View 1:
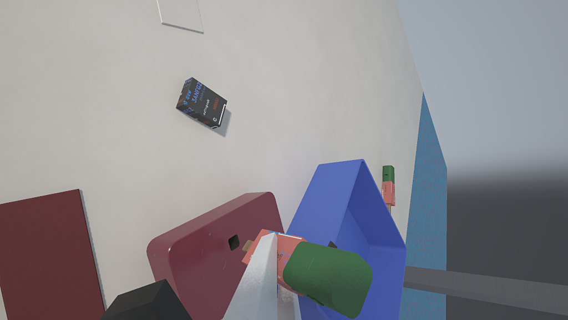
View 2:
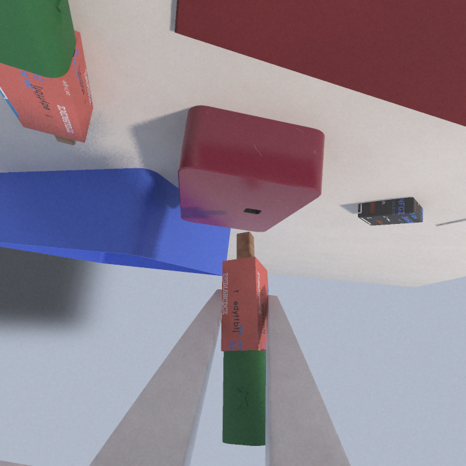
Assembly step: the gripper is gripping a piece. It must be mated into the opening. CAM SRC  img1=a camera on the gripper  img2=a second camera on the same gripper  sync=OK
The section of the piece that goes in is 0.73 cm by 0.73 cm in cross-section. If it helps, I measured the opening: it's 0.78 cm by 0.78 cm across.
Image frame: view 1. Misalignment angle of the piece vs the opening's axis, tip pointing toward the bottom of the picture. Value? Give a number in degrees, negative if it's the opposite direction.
-5

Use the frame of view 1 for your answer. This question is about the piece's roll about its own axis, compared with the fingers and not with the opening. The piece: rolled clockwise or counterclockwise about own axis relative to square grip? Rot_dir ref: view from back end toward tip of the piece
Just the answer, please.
counterclockwise

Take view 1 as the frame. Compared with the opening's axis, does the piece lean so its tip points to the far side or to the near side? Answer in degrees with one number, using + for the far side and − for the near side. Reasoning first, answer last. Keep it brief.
Tip at [248, 247]
50 mm back along its center line: [297, 264]
If it were straight, that would be at [317, 256]
The difference has a component of 15.9 px to the near side
At about 1.17 px/mm, that's 15.9 / 1.17 = 13.6 mm
Its back end leans asin(13.6 / 50) = 16° that way, so its tip points to the far side
Answer: 16

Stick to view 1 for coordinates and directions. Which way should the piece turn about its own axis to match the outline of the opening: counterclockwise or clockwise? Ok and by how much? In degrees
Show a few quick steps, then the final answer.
Across its tip, its midline runs from [245, 252] to [252, 242]
Matched to the opening, that would run from [243, 250] to [253, 244]
So it's rolled about 32° counterclockwise
Answer: clockwise, 32°

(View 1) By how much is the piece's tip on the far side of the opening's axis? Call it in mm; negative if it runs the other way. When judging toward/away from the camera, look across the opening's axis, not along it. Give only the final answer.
1.2

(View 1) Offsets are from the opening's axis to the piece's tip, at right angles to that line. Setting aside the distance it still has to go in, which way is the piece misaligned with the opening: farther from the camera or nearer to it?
Farther
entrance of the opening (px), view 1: [234, 242]
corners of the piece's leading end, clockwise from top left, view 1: [248, 239], [256, 245], [249, 256], [241, 249]
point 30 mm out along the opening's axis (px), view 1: [268, 246]
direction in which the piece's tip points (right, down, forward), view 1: [-0.56, 0.13, 0.82]
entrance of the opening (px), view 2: [252, 211]
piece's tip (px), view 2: [245, 235]
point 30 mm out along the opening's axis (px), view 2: [245, 269]
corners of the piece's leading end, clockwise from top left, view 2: [235, 233], [249, 231], [254, 237], [240, 239]
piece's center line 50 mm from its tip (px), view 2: [247, 341]
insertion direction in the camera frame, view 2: [0.12, -0.97, 0.19]
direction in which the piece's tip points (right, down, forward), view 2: [0.00, -0.90, 0.45]
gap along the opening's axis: 13.0 mm
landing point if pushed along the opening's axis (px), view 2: [248, 210]
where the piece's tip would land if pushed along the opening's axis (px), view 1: [235, 245]

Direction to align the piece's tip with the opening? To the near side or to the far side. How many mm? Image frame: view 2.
far side, 0.5 mm
